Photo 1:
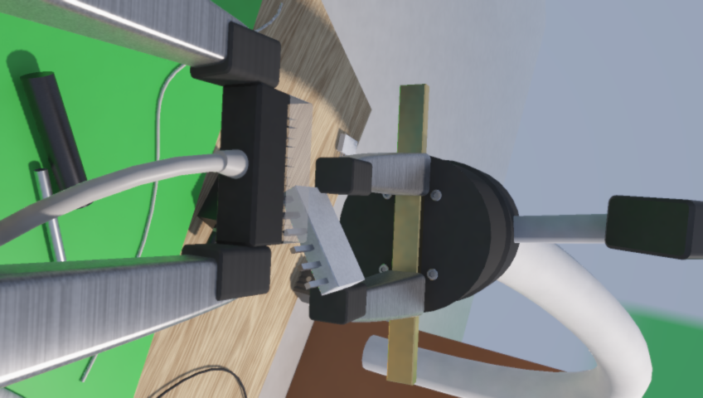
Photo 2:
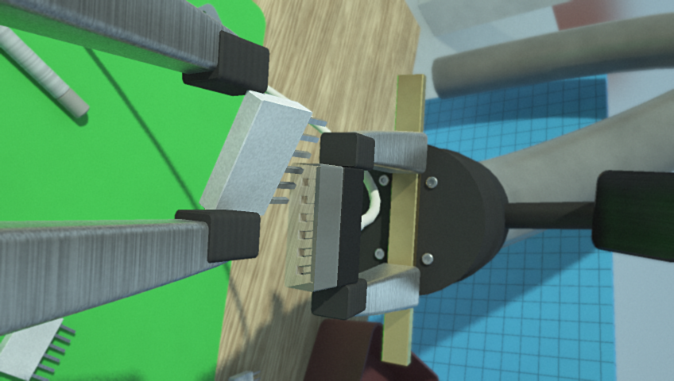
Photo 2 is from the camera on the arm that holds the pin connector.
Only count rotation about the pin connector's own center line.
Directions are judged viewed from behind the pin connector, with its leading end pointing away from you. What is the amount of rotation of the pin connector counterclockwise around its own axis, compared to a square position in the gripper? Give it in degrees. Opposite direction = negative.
-29
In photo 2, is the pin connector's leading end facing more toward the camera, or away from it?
away
